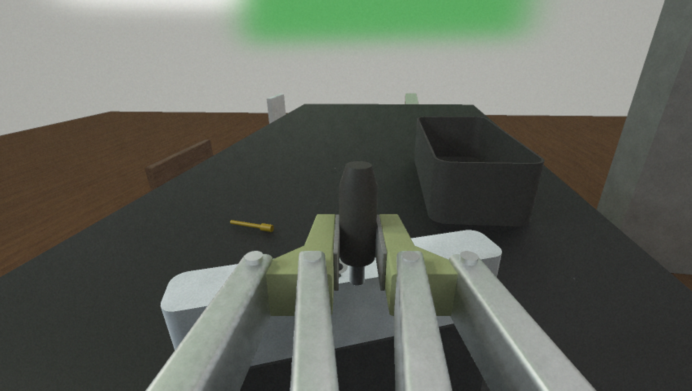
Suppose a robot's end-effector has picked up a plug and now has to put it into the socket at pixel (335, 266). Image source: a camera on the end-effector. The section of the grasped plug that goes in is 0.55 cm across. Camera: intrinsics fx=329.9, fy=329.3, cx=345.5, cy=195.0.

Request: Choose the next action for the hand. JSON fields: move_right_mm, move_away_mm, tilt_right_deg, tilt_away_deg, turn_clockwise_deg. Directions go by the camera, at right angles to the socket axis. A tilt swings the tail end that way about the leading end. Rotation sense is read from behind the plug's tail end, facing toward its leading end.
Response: {"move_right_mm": -8.0, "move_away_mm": 14.1, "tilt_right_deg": -1, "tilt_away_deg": -1, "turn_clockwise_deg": 0}
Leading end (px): (356, 282)
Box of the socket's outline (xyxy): [327, 262, 343, 271]
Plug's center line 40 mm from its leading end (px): (358, 178)
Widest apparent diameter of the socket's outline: 15 px
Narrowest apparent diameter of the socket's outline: 9 px
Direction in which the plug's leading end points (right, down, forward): [0.00, 0.92, 0.39]
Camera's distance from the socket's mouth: 13.7 cm
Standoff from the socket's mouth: 3.3 mm
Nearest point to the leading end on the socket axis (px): (335, 260)
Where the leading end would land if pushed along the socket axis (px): (357, 289)
